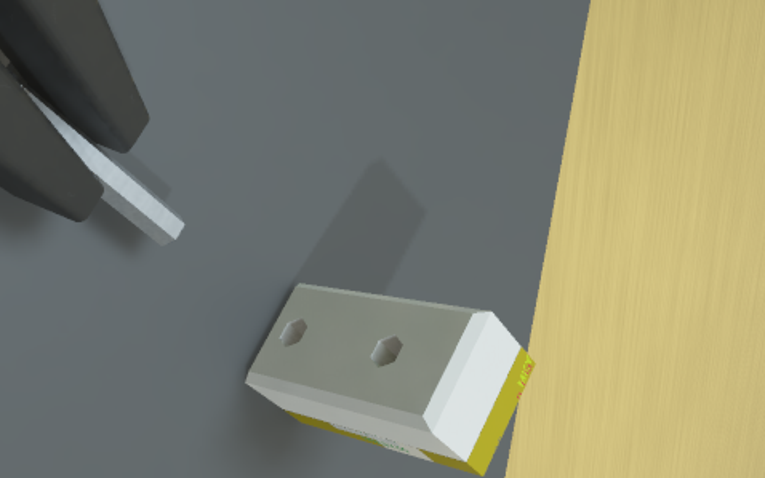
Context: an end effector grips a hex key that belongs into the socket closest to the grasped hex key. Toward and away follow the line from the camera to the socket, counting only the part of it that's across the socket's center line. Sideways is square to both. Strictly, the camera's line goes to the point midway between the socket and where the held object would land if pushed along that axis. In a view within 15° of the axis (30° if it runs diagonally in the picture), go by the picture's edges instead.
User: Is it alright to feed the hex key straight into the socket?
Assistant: Yes. It's lined up and straight, so slide it straight in.
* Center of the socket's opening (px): (293, 332)
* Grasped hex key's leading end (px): (172, 232)
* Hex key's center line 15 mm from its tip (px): (100, 172)
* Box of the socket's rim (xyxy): [280, 317, 306, 346]
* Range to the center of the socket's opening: 17.2 cm
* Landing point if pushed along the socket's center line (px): (293, 331)
